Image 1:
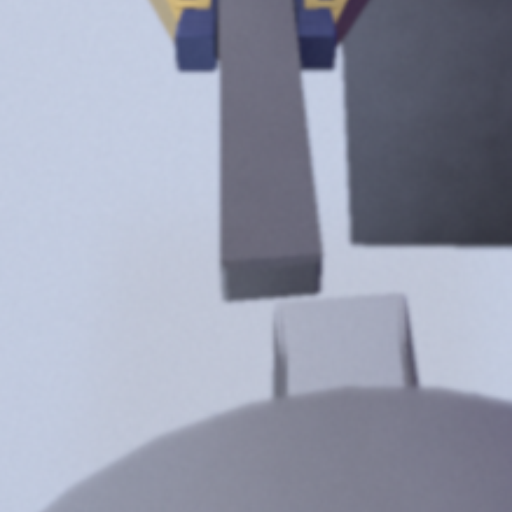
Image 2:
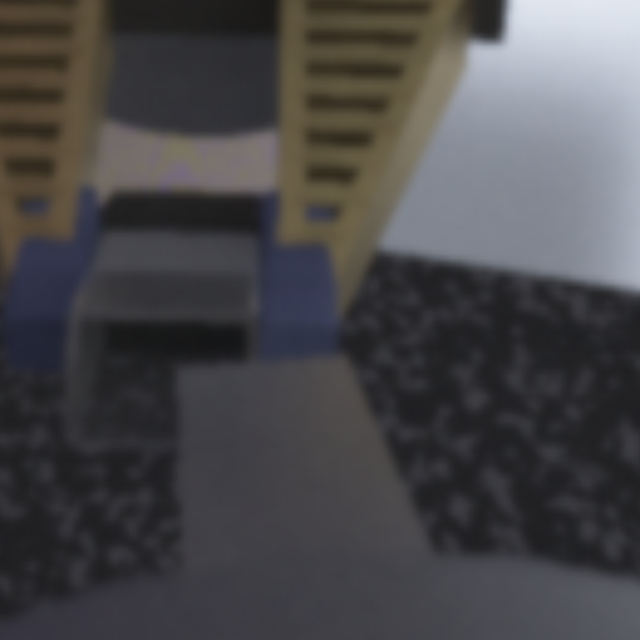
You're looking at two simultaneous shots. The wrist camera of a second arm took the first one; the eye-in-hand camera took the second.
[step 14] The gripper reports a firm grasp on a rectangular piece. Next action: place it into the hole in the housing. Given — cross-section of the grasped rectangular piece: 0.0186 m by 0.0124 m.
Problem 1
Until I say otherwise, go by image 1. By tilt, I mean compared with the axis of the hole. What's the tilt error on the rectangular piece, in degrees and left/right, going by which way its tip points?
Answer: 3.5° right
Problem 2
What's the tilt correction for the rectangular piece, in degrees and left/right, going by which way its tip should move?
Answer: 3.5° left
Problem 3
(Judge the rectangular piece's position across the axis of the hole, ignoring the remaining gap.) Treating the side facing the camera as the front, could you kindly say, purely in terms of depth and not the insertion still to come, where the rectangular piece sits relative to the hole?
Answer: Behind it
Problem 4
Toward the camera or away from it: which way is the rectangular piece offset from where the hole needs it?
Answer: Away
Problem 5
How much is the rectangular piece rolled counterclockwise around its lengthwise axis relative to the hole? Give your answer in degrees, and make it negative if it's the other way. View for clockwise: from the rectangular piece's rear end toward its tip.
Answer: 4.9
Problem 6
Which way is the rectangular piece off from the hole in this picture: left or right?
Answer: left
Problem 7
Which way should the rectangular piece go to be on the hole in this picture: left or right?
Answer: right
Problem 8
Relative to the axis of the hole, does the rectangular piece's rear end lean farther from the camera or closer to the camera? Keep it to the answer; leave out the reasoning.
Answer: Closer
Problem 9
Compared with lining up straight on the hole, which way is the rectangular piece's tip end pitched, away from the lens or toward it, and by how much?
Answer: Away from the lens, 4.3°
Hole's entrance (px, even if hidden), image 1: (341, 326)
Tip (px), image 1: (272, 282)
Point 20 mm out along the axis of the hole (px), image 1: (334, 232)
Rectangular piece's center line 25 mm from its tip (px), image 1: (265, 174)
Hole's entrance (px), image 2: (161, 379)
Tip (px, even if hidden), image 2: (264, 418)
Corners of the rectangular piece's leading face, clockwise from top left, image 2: (188, 376), (335, 364), (341, 460), (193, 472)
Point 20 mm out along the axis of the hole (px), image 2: (149, 442)
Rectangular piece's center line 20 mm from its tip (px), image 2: (276, 472)
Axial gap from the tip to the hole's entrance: 10 mm
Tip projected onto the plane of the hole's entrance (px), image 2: (265, 387)
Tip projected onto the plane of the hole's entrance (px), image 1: (271, 334)
